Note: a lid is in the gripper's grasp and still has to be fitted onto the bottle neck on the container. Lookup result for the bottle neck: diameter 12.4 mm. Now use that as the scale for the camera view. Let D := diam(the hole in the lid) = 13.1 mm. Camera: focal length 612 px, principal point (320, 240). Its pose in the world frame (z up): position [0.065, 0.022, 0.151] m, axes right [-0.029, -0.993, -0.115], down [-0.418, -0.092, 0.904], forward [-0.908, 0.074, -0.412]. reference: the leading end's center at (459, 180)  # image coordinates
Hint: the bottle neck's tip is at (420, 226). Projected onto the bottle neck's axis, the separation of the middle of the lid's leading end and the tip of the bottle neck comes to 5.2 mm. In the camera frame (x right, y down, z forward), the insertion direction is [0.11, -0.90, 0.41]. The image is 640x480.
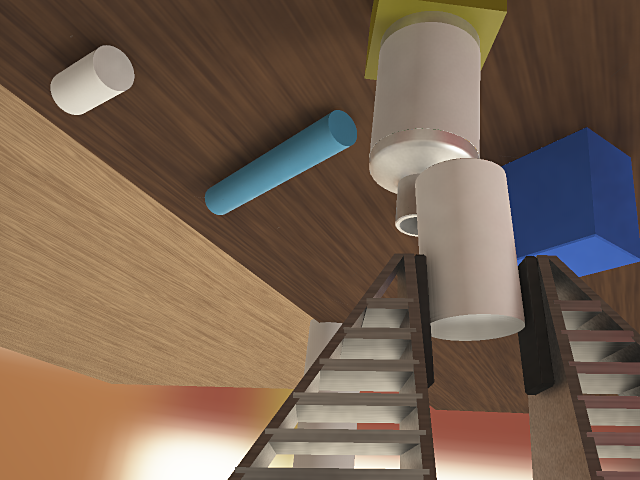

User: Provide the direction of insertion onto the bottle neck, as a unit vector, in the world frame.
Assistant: [0.00, 0.00, -1.00]

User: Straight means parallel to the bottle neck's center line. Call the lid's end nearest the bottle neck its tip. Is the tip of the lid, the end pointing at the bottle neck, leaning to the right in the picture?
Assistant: No

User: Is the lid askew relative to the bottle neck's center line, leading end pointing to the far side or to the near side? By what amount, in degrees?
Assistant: 1.7° to the near side

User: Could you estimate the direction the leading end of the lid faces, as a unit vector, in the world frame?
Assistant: [0.02, 0.10, -0.99]

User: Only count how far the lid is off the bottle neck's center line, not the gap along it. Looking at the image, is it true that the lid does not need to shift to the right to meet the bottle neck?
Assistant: Yes

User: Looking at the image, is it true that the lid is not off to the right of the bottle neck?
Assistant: No

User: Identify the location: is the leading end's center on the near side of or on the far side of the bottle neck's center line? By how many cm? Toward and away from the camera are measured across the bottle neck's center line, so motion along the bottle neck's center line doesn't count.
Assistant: 3.15 cm to the near side

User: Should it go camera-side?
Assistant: No.

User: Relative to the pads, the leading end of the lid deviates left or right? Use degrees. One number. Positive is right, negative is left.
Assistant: 0.0

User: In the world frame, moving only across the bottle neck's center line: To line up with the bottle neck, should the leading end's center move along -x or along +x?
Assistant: -x

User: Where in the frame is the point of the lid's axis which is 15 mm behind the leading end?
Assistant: (466, 250)

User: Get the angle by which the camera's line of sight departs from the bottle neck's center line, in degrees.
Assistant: 63.6

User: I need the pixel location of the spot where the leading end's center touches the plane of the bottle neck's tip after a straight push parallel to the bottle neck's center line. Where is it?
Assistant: (460, 157)
